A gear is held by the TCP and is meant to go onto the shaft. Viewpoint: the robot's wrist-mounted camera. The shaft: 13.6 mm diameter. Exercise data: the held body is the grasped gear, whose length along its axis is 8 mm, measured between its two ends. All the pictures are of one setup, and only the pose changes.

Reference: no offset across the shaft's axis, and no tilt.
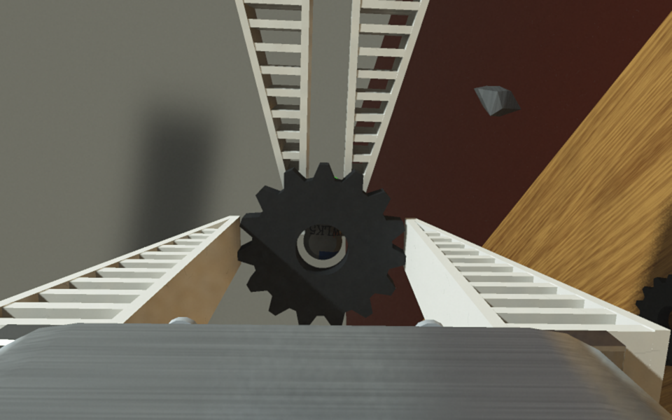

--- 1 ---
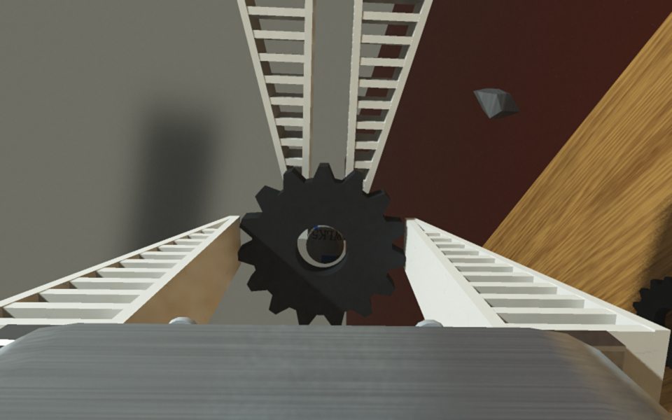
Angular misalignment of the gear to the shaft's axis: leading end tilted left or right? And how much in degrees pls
Right, 1.1°
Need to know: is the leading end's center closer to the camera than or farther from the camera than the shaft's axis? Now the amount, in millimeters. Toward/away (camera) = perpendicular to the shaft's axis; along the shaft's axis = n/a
Closer, 3 mm
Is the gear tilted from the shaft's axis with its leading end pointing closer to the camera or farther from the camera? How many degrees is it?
Closer, 3.0°
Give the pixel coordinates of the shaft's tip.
[324, 247]
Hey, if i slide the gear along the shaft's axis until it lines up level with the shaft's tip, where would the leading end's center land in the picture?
[323, 239]
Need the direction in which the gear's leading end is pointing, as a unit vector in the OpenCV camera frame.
[0.02, -0.24, 0.97]

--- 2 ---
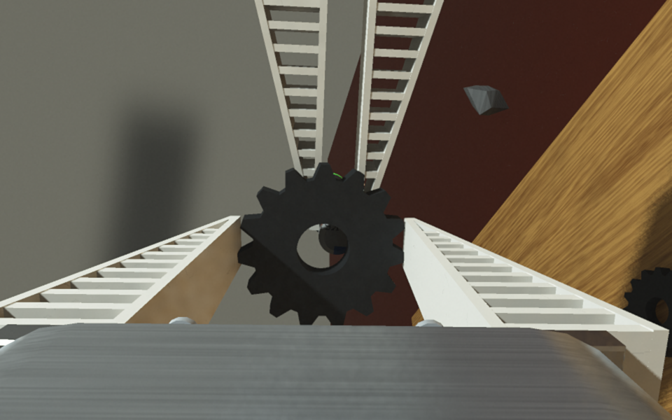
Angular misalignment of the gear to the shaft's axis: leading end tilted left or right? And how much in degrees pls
Left, 3.6°
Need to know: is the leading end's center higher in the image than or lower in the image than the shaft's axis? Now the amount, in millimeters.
0 mm
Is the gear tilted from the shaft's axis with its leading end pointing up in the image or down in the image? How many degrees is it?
Down, 0.6°
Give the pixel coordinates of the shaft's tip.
[337, 238]
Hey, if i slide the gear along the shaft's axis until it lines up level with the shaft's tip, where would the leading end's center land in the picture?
[321, 239]
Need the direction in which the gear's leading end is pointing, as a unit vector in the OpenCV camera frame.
[-0.10, -0.19, 0.98]

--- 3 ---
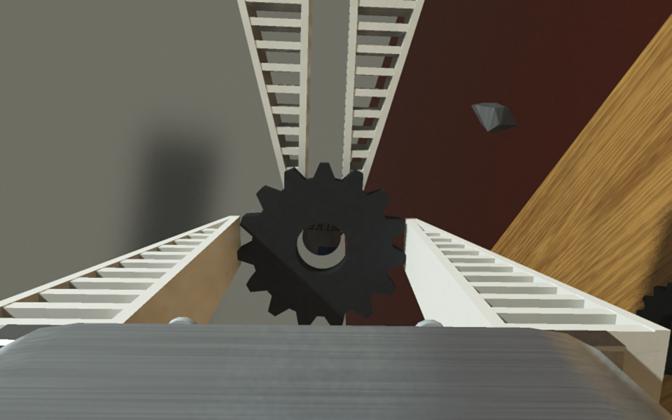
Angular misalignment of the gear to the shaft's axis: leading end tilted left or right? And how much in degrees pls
Left, 0.1°
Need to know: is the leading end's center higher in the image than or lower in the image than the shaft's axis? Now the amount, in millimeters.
Lower, 2 mm
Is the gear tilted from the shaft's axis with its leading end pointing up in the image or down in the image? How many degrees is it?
Down, 0.1°
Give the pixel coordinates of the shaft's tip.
[321, 237]
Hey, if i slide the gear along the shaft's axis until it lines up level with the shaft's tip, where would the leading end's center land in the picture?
[322, 242]
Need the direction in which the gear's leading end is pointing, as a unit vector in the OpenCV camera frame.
[-0.01, -0.14, 0.99]

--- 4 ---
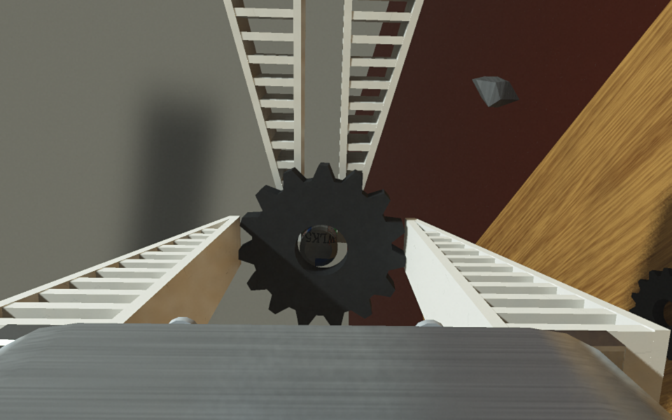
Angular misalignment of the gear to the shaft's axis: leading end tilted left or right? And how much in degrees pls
Right, 3.3°
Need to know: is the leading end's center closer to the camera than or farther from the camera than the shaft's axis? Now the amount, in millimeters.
Closer, 4 mm
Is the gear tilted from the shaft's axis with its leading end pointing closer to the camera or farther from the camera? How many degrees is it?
0.0°
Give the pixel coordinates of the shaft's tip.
[318, 250]
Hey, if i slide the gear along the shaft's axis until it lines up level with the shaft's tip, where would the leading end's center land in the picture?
[323, 240]
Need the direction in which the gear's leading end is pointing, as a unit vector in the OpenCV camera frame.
[0.05, -0.22, 0.97]

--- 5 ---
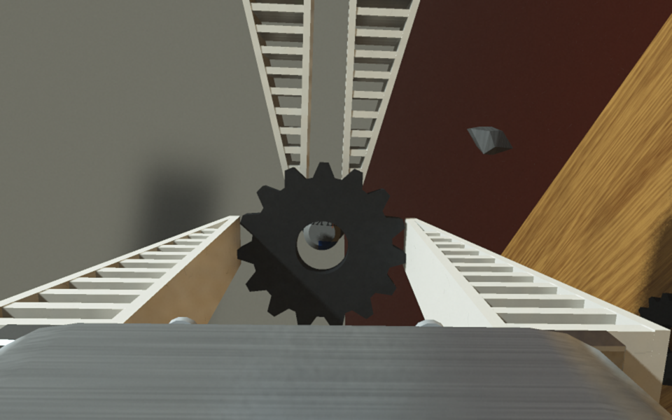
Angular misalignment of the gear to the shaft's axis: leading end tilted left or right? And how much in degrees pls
0.0°
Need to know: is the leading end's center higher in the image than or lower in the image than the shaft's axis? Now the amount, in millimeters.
Lower, 3 mm
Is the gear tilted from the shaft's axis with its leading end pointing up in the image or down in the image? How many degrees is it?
0.0°
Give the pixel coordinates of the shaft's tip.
[321, 232]
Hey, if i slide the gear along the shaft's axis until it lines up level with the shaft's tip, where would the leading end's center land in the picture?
[323, 240]
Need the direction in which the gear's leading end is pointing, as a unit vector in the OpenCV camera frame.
[-0.01, -0.08, 1.00]

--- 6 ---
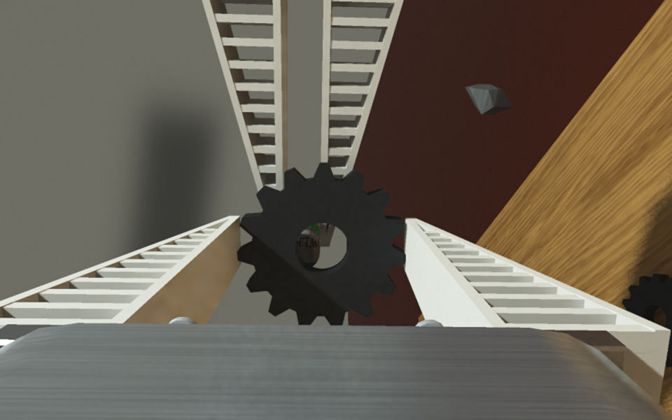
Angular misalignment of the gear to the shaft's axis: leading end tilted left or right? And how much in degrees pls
Left, 0.7°
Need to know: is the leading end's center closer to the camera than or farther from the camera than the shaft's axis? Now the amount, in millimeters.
Closer, 6 mm
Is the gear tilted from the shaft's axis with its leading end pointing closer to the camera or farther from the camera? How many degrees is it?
Farther, 3.1°
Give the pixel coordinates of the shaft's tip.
[300, 254]
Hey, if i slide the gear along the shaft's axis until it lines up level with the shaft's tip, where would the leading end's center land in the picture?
[322, 240]
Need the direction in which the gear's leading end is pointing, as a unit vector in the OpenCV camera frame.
[-0.03, -0.16, 0.99]

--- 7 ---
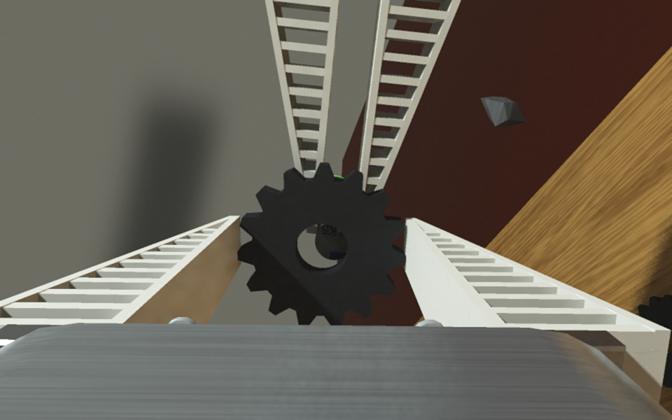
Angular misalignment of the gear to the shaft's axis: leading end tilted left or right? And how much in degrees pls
Right, 0.8°
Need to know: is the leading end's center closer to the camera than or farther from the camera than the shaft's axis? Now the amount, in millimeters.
0 mm
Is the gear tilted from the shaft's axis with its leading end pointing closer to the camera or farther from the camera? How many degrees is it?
0.0°
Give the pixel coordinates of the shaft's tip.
[334, 243]
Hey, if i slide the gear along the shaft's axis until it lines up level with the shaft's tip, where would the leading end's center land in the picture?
[322, 241]
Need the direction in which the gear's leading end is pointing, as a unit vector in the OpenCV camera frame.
[0.01, -0.19, 0.98]
